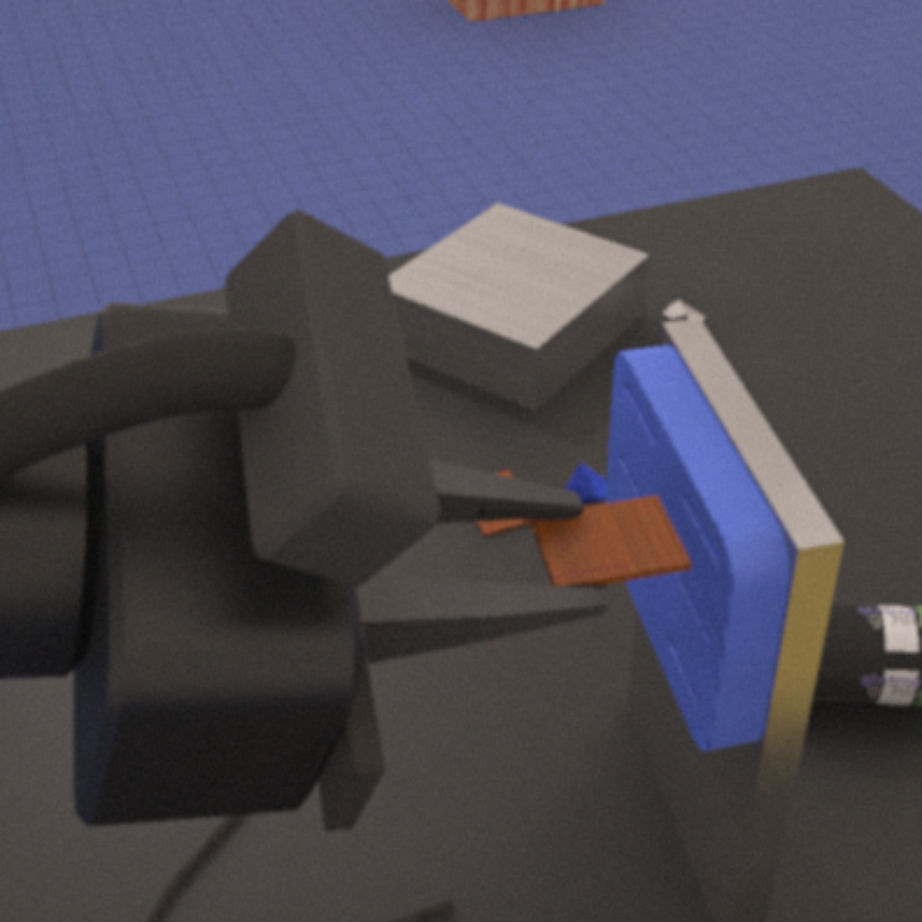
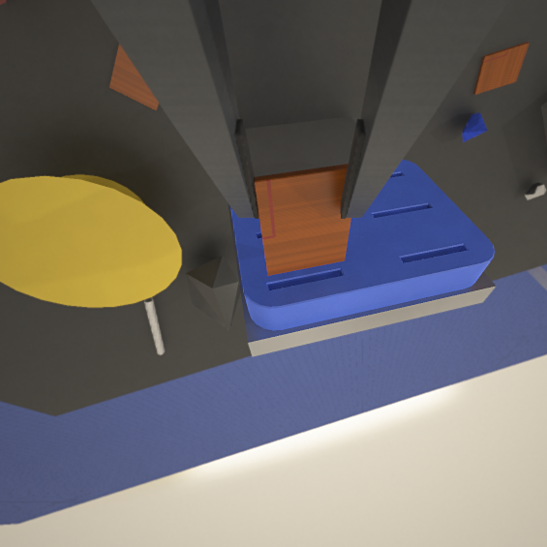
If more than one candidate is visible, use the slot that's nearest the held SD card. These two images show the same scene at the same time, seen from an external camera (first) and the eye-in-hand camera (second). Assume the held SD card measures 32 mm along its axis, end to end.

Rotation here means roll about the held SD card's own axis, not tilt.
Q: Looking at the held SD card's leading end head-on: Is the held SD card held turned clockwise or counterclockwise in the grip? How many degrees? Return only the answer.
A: Clockwise, 14°

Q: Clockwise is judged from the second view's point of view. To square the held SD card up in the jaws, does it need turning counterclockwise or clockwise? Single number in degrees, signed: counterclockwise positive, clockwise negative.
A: -14
